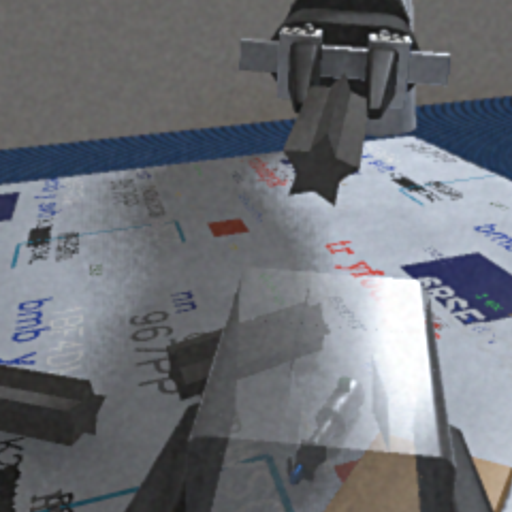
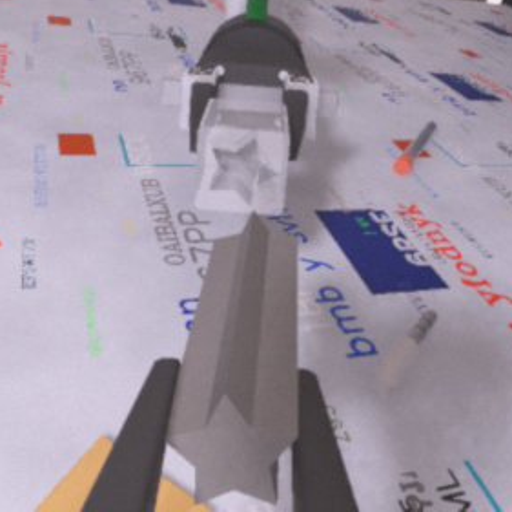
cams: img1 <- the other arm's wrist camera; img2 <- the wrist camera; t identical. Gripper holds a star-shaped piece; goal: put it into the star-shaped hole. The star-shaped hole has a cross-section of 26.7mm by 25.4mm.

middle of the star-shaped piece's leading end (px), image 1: (318, 171)
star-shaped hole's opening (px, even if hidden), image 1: (329, 352)
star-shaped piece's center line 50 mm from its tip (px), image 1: (334, 114)
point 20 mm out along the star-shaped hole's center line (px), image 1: (333, 291)
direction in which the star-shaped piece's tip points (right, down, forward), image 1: [-0.09, 0.28, -0.96]
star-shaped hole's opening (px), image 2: (241, 171)
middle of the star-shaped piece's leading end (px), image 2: (256, 250)
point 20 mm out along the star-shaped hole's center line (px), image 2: (238, 193)
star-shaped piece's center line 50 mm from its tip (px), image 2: (239, 390)
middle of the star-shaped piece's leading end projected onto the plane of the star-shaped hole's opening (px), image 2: (260, 157)
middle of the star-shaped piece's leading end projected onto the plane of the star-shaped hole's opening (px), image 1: (294, 319)

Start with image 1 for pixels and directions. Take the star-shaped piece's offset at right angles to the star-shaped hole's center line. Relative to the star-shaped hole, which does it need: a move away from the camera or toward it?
away

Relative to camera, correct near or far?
Far

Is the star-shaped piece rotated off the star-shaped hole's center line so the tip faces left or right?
left

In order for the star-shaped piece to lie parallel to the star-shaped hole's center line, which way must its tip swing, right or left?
right

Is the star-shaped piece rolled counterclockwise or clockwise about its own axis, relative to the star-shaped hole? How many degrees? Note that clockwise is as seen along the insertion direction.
counterclockwise, 27°

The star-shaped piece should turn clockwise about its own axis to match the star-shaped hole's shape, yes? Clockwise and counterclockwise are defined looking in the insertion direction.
yes

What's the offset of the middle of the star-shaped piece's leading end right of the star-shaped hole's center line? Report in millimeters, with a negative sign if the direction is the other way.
-6.8
